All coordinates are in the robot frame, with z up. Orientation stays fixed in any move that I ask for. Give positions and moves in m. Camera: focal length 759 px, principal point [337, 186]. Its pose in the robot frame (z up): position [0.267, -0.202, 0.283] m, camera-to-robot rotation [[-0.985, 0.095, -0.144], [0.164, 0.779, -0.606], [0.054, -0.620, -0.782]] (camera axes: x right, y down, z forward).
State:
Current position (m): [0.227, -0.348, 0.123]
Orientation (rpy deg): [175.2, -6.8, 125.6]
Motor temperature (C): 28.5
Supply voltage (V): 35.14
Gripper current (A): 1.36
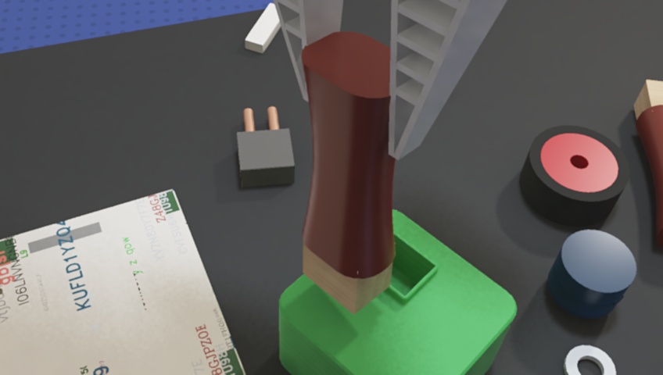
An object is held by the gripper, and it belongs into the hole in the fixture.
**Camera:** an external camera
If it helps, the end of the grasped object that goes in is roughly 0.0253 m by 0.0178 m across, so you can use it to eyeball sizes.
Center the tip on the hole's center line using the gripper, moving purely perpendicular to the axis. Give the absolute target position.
[0.207, -0.359, 0.123]
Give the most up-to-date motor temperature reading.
28.5 C
